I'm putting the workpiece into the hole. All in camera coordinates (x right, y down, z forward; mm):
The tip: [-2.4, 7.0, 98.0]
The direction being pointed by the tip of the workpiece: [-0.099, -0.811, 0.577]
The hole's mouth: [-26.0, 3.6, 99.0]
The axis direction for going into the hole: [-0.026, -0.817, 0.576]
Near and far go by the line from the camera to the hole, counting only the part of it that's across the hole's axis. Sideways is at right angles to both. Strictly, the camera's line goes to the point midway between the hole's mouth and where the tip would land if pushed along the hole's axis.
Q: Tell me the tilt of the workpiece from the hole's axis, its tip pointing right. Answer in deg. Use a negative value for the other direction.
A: -4
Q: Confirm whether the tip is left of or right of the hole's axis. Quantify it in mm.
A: 23 mm right
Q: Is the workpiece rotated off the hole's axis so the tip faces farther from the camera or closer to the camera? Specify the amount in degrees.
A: 1° farther
